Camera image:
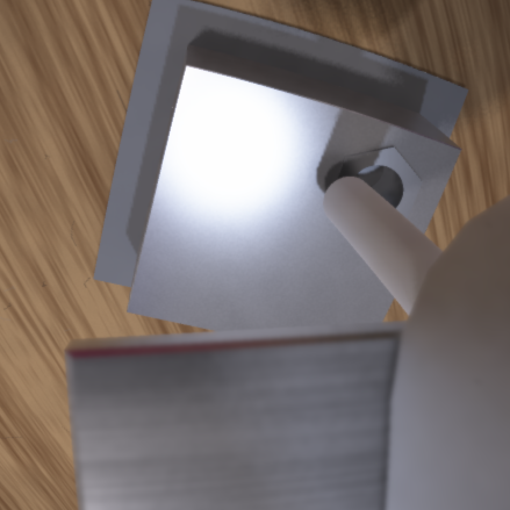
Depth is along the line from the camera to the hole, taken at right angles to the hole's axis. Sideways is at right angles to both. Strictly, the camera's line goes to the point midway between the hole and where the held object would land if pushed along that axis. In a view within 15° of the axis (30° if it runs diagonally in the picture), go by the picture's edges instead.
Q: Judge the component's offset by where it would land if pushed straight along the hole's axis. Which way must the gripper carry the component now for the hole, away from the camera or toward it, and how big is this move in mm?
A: Away from the camera, 7.3 mm.

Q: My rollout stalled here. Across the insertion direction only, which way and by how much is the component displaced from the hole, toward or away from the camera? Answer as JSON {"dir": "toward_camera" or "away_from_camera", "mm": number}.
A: {"dir": "toward_camera", "mm": 7.3}

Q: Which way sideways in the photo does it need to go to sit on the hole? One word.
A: right

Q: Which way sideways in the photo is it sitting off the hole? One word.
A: left

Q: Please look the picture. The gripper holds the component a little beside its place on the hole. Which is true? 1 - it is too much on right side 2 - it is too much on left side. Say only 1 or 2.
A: 2

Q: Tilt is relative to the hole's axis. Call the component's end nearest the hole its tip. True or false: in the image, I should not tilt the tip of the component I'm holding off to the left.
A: True

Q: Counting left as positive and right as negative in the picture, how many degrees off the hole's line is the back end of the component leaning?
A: -7.9°

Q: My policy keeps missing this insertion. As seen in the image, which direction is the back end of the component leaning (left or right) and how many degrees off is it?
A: Right, 7.9 degrees
